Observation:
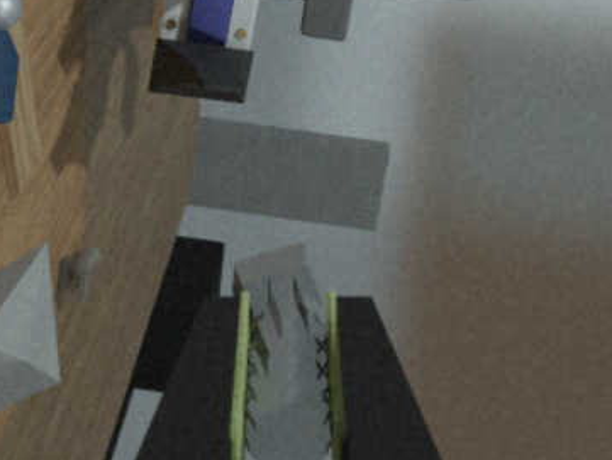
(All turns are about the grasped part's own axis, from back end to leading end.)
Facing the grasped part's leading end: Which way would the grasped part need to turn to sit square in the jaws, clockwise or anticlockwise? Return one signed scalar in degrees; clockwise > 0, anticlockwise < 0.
-18
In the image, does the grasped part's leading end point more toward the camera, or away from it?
Away
